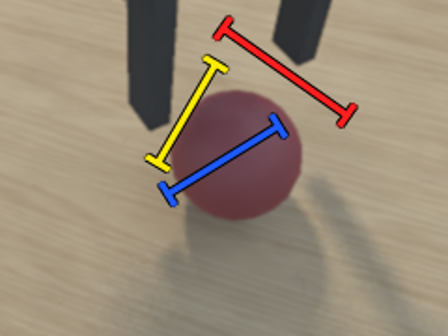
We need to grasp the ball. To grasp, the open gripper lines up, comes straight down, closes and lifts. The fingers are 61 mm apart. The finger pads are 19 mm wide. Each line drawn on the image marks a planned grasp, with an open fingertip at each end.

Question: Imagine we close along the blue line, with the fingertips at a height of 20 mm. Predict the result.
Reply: It's held firmly, and lifts cleanly.
